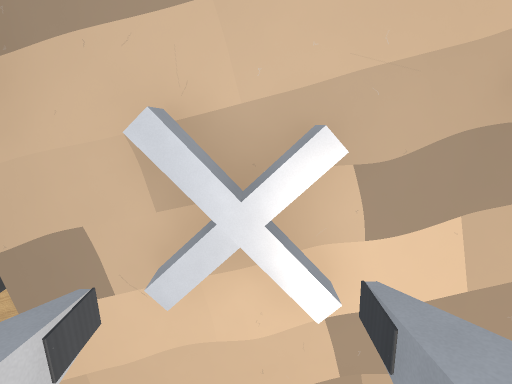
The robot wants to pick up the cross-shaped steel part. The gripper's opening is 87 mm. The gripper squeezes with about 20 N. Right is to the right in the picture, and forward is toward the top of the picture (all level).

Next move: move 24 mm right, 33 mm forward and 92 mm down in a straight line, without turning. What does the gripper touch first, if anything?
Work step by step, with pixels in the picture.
Path of the gripper's tip: (229, 302) to (279, 165)
Height above the table: 102 mm to 10 mm
After 81 mm, a finger hits the cross-shaped steel part at (193, 171).
Answer: The cross-shaped steel part
